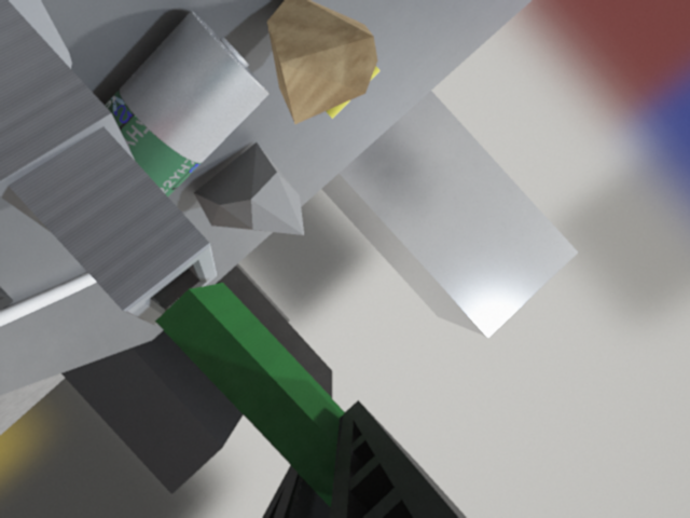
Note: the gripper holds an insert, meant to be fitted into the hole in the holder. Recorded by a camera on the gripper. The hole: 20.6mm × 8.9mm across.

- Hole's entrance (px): (180, 290)
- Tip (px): (192, 299)
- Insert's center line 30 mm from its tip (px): (303, 416)
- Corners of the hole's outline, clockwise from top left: (149, 299), (194, 263), (203, 284), (167, 312)
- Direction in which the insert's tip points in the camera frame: [-0.69, -0.73, 0.00]
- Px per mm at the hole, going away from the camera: 1.0
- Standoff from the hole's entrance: 3 mm
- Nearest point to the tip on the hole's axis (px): (189, 301)
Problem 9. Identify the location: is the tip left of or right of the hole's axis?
Right
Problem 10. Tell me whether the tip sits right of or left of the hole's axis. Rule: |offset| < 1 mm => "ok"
ok
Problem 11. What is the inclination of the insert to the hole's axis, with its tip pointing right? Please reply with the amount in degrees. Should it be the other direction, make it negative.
-1
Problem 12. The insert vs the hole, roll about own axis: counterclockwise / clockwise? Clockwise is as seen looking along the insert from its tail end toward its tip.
Counterclockwise
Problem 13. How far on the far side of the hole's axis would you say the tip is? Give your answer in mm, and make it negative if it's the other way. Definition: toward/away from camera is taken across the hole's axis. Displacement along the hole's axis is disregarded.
1
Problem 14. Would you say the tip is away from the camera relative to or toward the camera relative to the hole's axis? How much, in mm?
Away, 1 mm
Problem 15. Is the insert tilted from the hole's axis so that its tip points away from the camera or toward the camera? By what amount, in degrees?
Away, 1 deg
